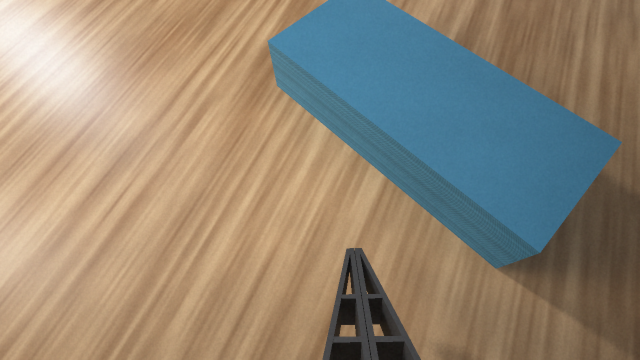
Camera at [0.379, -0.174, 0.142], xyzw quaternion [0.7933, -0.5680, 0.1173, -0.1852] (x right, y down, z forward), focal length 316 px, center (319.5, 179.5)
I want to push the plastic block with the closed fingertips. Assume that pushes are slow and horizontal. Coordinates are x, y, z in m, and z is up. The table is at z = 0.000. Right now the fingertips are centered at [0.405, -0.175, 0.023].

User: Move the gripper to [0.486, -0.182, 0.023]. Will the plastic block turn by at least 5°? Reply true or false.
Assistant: false
